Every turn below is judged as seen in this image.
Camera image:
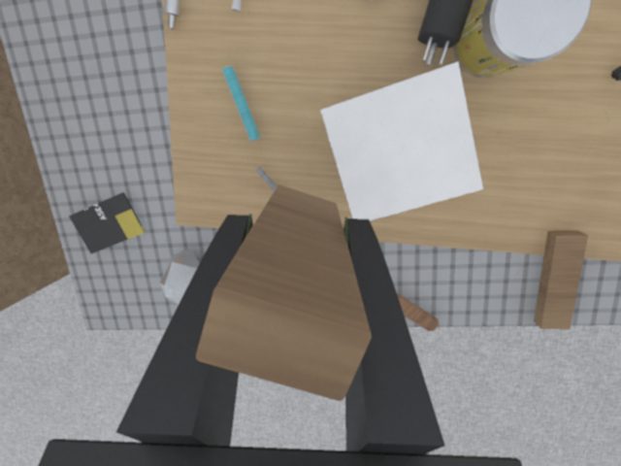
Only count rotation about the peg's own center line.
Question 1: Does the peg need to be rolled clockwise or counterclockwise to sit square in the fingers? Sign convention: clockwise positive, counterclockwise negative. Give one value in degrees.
-17
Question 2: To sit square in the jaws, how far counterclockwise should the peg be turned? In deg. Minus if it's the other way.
+17
